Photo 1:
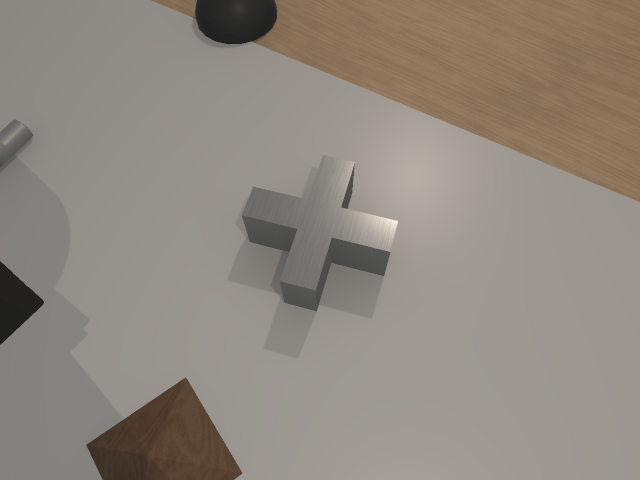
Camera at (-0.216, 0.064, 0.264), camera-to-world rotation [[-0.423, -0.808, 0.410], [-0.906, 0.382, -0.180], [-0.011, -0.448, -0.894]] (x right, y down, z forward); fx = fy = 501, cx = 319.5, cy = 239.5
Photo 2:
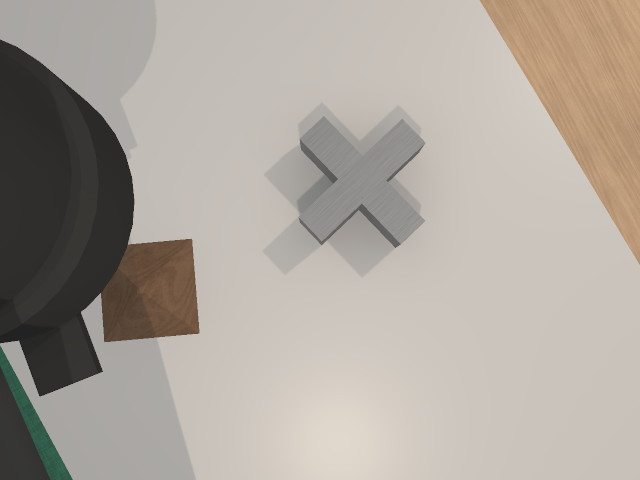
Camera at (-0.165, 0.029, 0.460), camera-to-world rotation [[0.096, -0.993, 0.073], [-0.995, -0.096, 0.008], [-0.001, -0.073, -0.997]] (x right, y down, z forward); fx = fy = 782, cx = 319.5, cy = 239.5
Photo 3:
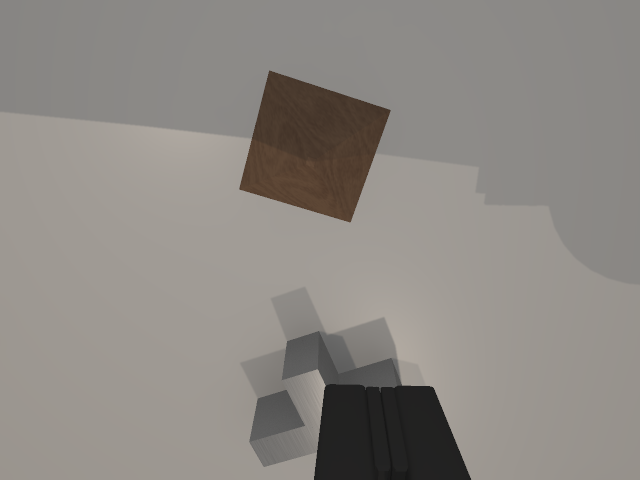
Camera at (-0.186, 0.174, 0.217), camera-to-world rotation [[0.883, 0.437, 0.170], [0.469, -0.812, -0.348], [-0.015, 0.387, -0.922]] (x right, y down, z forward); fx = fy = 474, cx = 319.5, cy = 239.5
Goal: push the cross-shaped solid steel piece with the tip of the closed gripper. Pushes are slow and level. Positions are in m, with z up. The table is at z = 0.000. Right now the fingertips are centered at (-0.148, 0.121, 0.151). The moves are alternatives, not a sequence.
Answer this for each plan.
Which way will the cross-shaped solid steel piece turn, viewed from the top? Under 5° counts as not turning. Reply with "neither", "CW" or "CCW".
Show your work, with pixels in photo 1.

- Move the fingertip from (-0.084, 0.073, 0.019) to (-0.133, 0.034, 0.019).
Center of mass: (319, 232)
Path: (207, 252) to (309, 299)
Looking along the push, its line passes 0.039 m right of the center of mass.
Pushing on the right turns it counterclockwise.
Answer: CCW

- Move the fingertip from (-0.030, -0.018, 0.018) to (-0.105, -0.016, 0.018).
Center of mass: (319, 232)
Path: (316, 124) to (370, 221)
Looking along the push, its line passes 0.028 m left of the center of mass.
Pushing on the left turns it clockwise.
Answer: CW

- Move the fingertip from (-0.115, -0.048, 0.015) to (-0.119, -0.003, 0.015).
Center of mass: (319, 232)
Path: (427, 217) to (360, 253)
Looking along the push, its line passes 0.022 m left of the center of mass.
Pushing on the left turns it clockwise.
Answer: CW
